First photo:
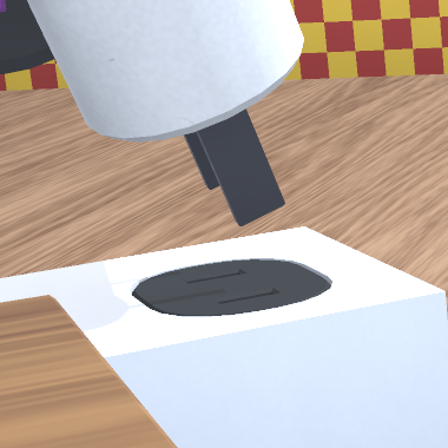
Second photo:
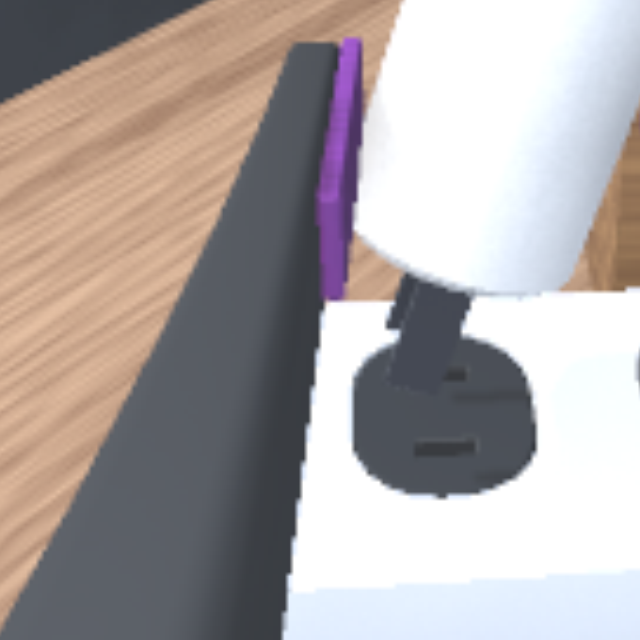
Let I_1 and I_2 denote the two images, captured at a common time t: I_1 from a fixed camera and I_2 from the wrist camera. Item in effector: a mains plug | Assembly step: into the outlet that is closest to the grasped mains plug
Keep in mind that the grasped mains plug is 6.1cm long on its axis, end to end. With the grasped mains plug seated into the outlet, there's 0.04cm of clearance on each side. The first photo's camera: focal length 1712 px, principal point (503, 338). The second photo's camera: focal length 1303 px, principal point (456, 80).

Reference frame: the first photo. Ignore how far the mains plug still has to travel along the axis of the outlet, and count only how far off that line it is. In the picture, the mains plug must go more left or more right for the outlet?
More left
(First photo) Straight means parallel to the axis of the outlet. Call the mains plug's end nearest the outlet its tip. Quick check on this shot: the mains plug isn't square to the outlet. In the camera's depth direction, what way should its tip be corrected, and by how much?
Toward the camera, 16°
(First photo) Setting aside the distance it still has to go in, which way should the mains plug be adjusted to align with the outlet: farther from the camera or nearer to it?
Nearer
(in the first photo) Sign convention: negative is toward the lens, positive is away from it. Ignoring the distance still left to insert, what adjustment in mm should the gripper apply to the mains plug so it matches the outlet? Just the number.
-4
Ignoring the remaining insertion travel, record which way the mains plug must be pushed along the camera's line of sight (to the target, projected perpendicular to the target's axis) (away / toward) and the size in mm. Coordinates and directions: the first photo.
Toward, 4 mm
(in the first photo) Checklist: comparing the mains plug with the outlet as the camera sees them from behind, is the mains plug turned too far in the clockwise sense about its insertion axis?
Yes
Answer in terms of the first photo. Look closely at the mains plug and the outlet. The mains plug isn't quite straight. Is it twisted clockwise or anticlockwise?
clockwise
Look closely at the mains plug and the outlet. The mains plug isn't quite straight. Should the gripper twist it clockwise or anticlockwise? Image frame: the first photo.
anticlockwise
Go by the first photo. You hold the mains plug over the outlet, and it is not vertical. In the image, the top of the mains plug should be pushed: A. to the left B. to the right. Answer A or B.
B
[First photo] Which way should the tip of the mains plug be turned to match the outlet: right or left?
Left
